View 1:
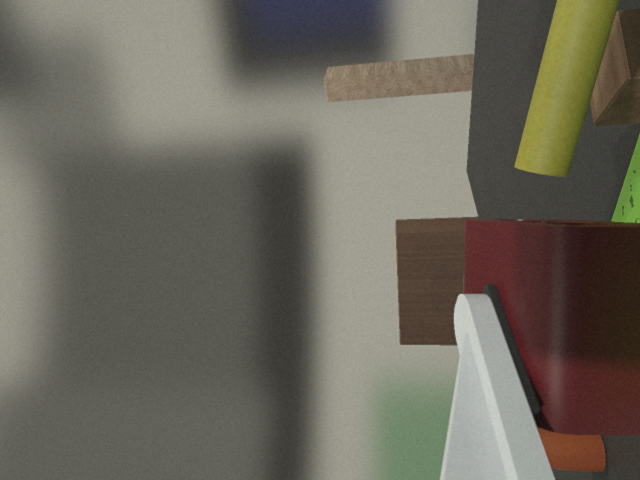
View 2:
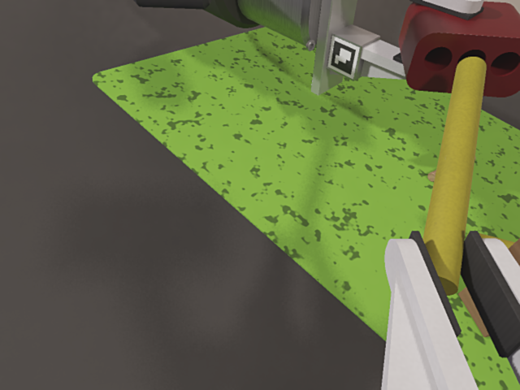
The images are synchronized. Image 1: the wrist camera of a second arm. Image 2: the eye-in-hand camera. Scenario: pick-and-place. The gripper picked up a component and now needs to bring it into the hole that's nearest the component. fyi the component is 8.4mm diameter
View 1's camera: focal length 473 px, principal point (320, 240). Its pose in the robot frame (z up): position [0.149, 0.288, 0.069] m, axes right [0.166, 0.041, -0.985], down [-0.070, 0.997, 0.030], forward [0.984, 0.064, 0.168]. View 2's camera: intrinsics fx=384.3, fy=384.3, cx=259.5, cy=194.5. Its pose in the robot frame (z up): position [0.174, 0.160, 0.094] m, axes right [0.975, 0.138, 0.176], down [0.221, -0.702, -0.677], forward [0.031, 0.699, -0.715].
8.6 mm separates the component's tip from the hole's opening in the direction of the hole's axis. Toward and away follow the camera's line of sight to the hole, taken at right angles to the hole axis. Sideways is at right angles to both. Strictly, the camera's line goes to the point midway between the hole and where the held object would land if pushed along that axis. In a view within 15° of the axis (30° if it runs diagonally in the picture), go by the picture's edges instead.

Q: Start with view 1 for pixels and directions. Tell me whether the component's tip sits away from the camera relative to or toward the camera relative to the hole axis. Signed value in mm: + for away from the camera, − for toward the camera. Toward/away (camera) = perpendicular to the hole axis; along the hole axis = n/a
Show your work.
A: View 1: tip at (540, 171), hole at (543, 221)
View 2: tip at (471, 68), hole at (471, 61)
Let g be the gap along the axis, d the offset away from view 1's camera, and s the offset to the right in view 1
s ≈ -0.7 mm
In view 1 it looks 8.5 mm out along the axis: 1.0 g + 0.03 d = 8.5
In view 2 it looks 1.9 mm out along the axis: 0.54 g + 0.76 d + 0.36 s = 1.9
Solving: g = 8.6 mm, d = -3.3 mm
Answer: -3.3
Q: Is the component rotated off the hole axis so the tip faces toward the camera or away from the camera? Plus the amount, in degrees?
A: Away, 10 deg
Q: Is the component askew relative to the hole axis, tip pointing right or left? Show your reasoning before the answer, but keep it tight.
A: Tip at (540, 171)
20 mm back along its center line: (575, 44)
If it were straight, that would be at (544, 49)
The difference has a component of 30.8 px right
At about 7.04 px/mm, that's 30.8 / 7.04 = 4.4 mm
Its back end leans asin(4.4 / 20) = 13° that way, so its tip points left
Answer: Left
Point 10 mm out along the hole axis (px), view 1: (545, 164)
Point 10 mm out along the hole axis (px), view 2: (478, 77)
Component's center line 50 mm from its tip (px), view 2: (451, 185)
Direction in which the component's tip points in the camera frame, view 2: [0.38, -0.76, 0.53]
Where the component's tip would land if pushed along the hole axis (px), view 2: (465, 55)
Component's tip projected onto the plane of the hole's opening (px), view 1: (538, 222)
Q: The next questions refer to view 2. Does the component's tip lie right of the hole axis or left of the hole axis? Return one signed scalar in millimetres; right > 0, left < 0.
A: -0.8
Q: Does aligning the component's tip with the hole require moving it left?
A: No
